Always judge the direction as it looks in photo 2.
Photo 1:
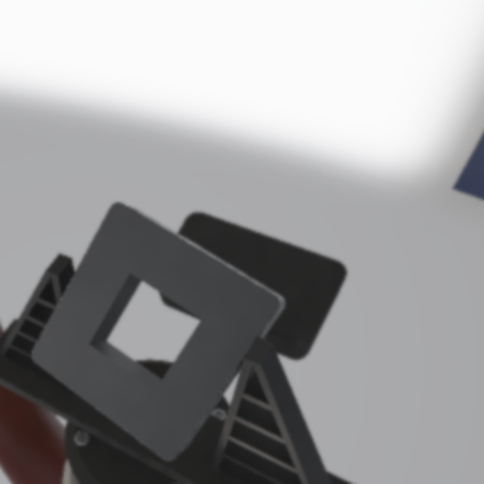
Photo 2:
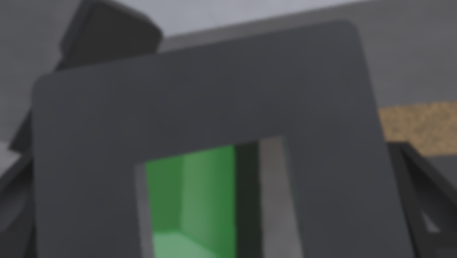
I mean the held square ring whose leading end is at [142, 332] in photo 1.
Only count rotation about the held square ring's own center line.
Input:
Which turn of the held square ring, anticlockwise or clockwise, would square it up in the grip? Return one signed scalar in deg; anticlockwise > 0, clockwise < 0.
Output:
-9.7

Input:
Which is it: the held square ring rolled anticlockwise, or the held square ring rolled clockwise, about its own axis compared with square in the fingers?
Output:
anticlockwise
